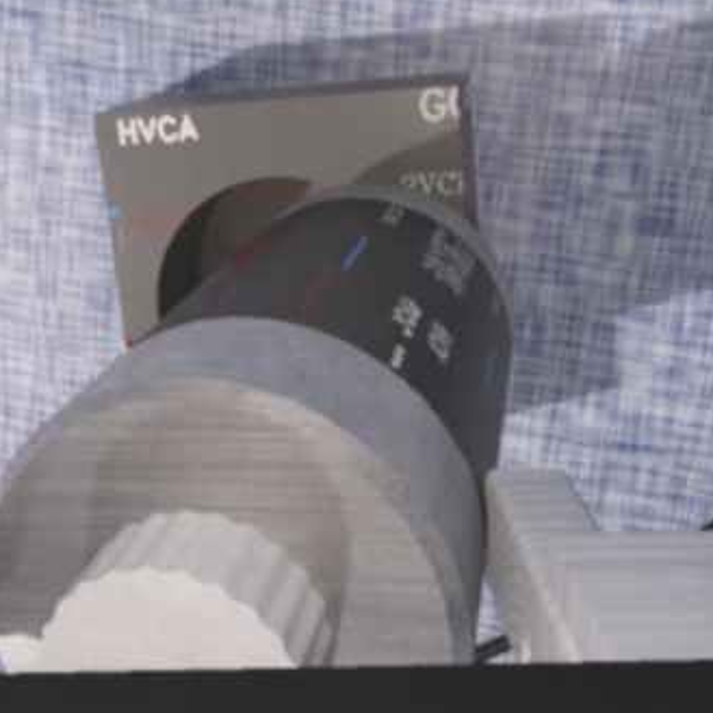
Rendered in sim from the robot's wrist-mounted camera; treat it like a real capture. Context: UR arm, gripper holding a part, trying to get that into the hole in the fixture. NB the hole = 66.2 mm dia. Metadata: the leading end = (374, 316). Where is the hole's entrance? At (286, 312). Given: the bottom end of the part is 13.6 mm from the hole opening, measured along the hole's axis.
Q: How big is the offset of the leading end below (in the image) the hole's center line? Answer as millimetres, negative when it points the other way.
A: -5.4
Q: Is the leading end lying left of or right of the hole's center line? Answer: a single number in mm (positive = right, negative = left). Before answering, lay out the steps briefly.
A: Leading end at (374, 316), hole at (286, 312)
Gap along the axis ≈ 13.6 mm
Pushed straight in, it lands at (384, 298)
Its miss has a component of 98.0 px right
Scale that way ≈ 4.16 px/mm
Offset = 98.0 / 4.16 = 23.6 mm
Answer: 23.6
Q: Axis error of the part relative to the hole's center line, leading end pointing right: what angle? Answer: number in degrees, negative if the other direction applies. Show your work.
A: Leading end at (374, 316)
50 mm back along its center line: (326, 405)
If it were straight, that would be at (326, 405)
The difference has a component of 0.0 px right
At about 5.61 px/mm, that's 0.0 / 5.61 = 0.0 mm
Its tail end leans asin(0.0 / 50) = 0° that way
Answer: 0
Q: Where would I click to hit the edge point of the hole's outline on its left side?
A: (156, 301)
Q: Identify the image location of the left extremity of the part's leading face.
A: (250, 306)
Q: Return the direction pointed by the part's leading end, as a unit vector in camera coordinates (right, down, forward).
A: [0.25, -0.25, 0.94]
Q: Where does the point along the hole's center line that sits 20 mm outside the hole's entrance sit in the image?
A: (263, 340)
